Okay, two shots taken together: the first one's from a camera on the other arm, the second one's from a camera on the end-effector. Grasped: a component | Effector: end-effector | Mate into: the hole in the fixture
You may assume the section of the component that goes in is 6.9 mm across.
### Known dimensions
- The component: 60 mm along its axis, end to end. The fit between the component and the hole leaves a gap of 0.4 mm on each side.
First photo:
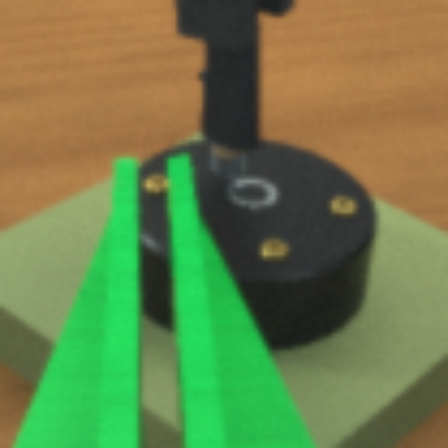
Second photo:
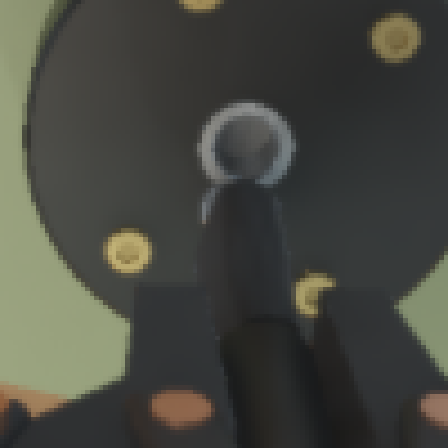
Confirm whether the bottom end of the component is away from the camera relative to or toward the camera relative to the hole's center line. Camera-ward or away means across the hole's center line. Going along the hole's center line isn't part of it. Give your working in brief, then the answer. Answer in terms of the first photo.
The first photo: tip at [229, 171], hole at [251, 192]
The second photo: tip at [230, 207], hole at [246, 148]
Let g be the gap along the axis, d the offset away from the first photo's camera, and s the offset to the right in the first photo
s ≈ -5.3 mm
In the first photo it looks 4.1 mm out along the axis: 0.84 g + 0.54 d + 0.01 s = 4.1
In the second photo it looks -3.6 mm across the axis (right is positive): -0.99 d - 0.11 s = -3.6
Solving: g = 2.2 mm, d = 4.2 mm
=> away

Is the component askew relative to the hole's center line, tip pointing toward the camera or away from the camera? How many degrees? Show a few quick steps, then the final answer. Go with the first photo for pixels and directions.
If it were straight, the component would be seen about 58° from end-on
It's seen about 60° from end-on
Its tail end leans 60 - 58 = 2° away from the camera, so its tip points toward the camera
=> toward, 2°
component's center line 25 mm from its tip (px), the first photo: [231, 69]
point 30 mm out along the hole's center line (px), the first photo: [264, 71]
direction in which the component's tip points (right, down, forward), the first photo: [0.02, 0.88, 0.48]
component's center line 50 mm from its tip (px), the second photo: [271, 441]
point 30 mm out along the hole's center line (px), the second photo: [272, 242]
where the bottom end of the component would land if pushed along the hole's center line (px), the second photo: [229, 201]
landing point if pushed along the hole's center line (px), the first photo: [228, 179]
